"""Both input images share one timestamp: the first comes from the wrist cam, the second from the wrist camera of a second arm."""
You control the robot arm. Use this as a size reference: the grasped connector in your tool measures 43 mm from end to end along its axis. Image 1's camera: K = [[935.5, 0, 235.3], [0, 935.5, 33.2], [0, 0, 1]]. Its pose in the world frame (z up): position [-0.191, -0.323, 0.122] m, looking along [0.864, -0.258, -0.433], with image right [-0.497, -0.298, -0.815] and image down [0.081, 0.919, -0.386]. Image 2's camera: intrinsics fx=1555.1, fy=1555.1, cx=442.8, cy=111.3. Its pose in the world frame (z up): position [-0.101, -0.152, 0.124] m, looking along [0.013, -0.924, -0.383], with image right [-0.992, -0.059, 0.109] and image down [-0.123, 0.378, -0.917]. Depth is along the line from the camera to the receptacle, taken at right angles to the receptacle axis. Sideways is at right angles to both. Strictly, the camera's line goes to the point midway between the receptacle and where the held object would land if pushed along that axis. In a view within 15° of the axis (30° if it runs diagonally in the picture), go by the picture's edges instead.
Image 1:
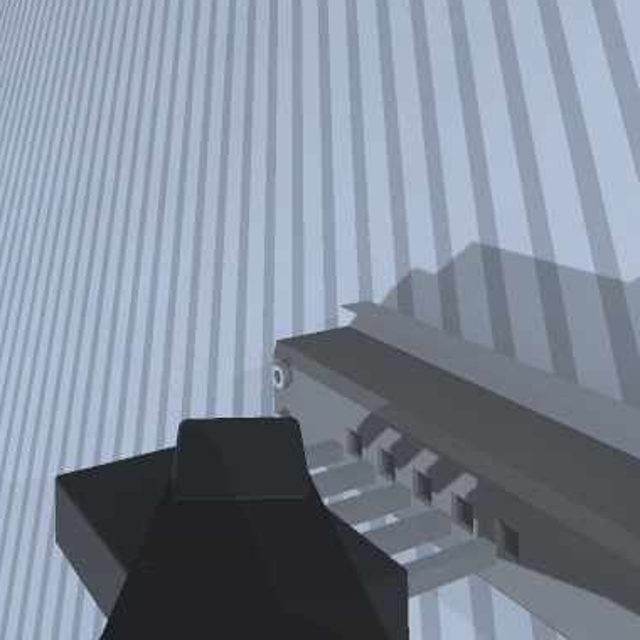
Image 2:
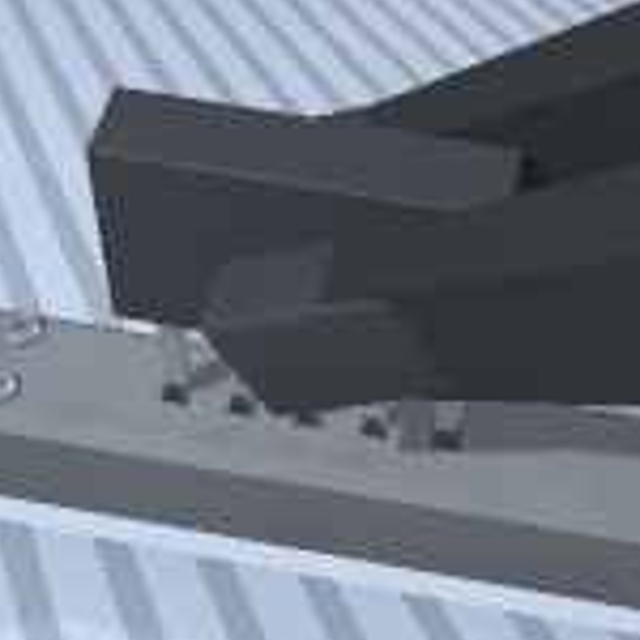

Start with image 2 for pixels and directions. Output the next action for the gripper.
It's lined up and straight, so slide it straight in.
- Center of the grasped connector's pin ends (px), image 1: [405, 494]
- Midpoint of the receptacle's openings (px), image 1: [422, 487]
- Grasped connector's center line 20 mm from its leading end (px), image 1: [279, 534]
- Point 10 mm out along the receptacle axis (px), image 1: [363, 506]
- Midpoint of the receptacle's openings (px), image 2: [310, 412]
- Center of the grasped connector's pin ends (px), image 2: [311, 398]
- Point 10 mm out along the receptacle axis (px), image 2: [308, 363]
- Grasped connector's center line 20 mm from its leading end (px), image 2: [309, 292]
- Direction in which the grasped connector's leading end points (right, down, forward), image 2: [-0.05, 0.69, 0.72]
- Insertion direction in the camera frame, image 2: [-0.05, 0.69, 0.72]
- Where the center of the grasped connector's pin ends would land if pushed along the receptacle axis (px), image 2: [311, 413]
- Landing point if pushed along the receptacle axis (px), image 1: [423, 488]
